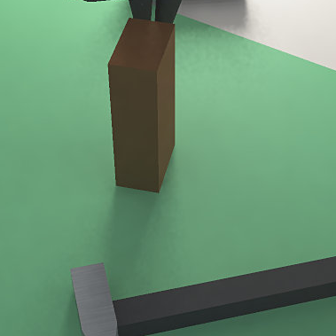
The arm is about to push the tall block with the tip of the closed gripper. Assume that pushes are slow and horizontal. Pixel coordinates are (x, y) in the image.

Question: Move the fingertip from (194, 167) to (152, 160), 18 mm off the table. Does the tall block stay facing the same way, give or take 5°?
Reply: No
